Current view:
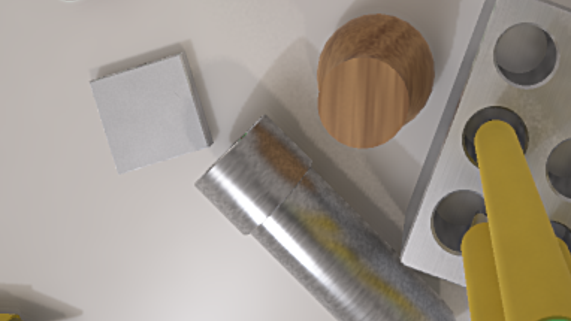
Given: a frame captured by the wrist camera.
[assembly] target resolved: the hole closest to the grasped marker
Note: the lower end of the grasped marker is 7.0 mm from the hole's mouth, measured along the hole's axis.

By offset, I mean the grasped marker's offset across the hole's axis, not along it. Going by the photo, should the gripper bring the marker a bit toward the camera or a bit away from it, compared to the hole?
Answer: A bit away from the camera, 7 mm.

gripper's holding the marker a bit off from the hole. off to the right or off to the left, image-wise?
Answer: to the right

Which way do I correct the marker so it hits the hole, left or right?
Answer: left

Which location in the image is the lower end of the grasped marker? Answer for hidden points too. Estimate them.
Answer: [478, 212]

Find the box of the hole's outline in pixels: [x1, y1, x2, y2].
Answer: [433, 192, 494, 253]

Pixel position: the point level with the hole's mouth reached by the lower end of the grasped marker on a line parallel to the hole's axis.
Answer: [477, 203]
